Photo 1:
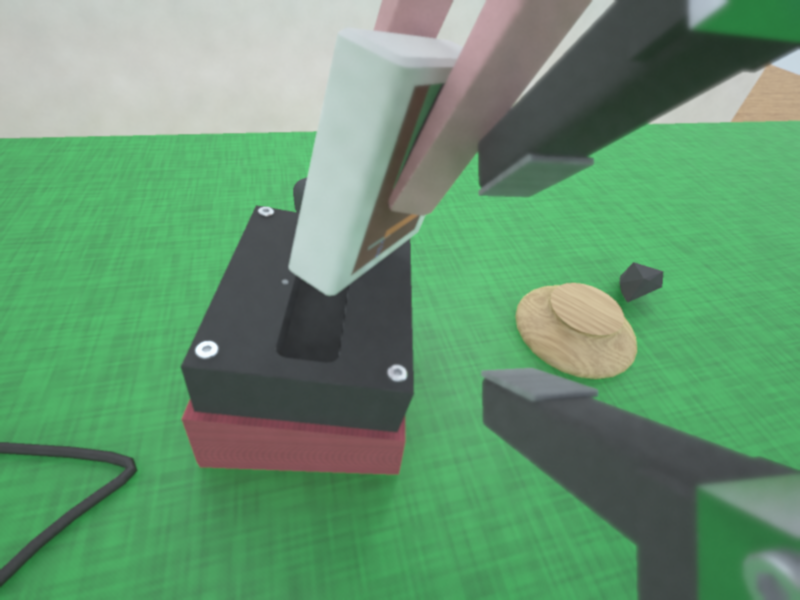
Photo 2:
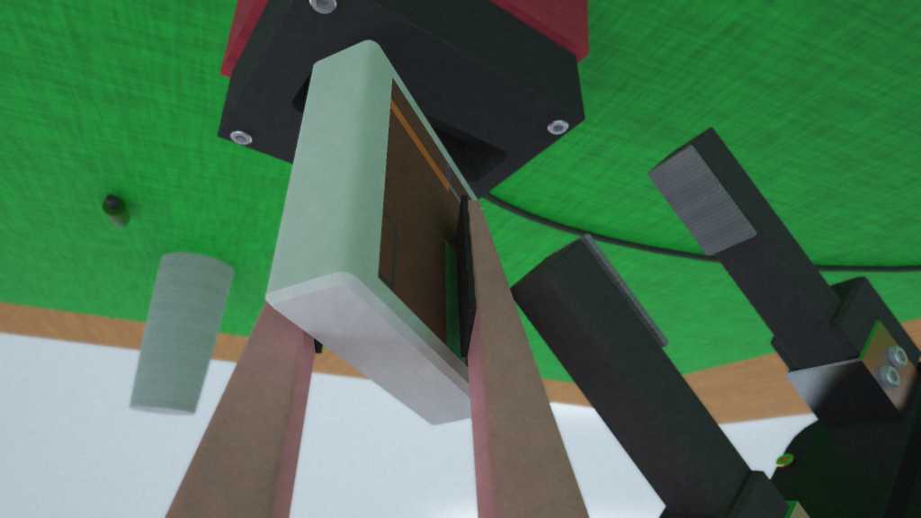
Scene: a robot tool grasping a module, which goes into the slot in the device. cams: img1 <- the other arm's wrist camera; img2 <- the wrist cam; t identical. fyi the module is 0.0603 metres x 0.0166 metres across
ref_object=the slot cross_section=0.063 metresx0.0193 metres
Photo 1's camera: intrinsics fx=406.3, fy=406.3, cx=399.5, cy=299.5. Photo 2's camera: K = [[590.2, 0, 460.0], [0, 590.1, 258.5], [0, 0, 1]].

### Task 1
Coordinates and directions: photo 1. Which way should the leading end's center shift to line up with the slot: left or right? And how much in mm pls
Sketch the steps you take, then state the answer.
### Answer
Leading end at (362, 249), slot at (321, 287)
Gap along the axis ≈ 15.1 mm
Pushed straight in, it lands at (356, 280)
Its miss has a component of 34.4 px right
Scale that way ≈ 2.8 px/mm
Offset = 34.4 / 2.8 = 12.3 mm
=> Left, 12.3 mm

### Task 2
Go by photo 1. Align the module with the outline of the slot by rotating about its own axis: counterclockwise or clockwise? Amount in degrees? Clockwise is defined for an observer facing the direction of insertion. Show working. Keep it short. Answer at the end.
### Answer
Across its leading end, its midline runs from (346, 238) to (378, 259)
Matched to the slot, that would run from (342, 243) to (381, 254)
So it's rolled about 30° clockwise
=> Counterclockwise, 30°

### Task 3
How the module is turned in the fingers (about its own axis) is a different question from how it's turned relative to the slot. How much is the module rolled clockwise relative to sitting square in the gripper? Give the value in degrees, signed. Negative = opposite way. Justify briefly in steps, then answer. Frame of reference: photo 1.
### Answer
Across its leading end, its midline runs from (346, 238) to (378, 259)
Square in the fingers, that would run from (354, 236) to (371, 261)
So it's rolled about 31° counterclockwise
=> -31

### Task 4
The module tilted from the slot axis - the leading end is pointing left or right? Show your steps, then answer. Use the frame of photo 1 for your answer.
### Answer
Leading end at (362, 249)
50 mm back along its center line: (412, 100)
If it were straight, that would be at (389, 98)
The difference has a component of 25.1 px right
At about 3.8 px/mm, that's 25.1 / 3.8 = 6.6 mm
Its rear end leans asin(6.6 / 50) = 8° that way, so its leading end points left
=> Left

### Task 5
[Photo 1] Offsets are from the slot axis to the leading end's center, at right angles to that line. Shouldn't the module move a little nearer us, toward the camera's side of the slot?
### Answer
Yes

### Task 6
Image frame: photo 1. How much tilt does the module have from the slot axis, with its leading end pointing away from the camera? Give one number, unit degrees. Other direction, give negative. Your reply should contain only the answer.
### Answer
-5

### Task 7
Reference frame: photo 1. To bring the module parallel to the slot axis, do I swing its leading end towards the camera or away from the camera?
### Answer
Away
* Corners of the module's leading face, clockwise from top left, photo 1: (291, 271), (386, 215), (414, 232), (329, 296)
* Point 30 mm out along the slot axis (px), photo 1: (327, 217)
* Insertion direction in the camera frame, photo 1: [-0.20, 0.69, 0.70]
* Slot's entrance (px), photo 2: (406, 132)
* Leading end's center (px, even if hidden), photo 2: (407, 142)
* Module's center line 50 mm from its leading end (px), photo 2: (400, 310)
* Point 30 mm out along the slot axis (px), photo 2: (402, 221)
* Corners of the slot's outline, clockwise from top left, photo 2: (317, 62), (512, 154), (473, 184), (287, 107)
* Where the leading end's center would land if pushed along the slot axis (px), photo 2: (409, 98)

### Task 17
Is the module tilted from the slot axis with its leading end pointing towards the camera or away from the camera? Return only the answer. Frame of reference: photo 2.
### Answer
Away

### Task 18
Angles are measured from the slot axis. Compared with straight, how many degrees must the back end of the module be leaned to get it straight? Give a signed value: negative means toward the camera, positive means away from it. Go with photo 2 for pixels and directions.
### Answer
+9°
